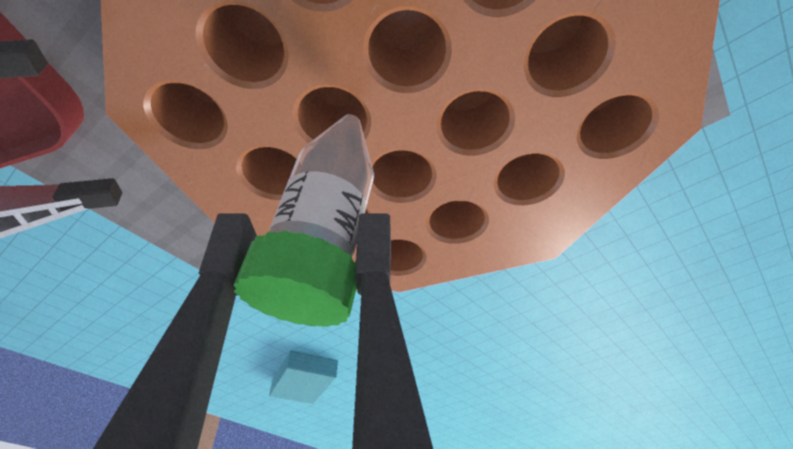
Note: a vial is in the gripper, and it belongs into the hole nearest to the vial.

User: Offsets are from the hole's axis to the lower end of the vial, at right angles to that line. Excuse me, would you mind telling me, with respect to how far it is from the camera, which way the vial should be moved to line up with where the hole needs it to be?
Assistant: Farther from the camera
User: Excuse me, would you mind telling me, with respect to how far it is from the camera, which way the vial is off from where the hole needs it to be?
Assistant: Too near the camera
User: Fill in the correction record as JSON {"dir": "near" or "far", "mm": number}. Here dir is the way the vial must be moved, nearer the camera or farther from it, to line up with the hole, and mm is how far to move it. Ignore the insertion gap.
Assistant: {"dir": "far", "mm": 9}
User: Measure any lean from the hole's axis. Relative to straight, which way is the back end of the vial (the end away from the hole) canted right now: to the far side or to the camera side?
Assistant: Far side
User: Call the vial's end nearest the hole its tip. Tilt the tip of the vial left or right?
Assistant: Left
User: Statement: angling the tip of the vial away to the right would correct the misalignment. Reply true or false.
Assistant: false
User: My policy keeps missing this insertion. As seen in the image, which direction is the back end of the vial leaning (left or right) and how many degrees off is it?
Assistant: Left, 7 degrees
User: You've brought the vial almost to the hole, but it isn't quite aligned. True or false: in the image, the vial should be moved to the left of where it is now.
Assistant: True
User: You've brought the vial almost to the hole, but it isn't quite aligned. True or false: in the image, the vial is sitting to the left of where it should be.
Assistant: False
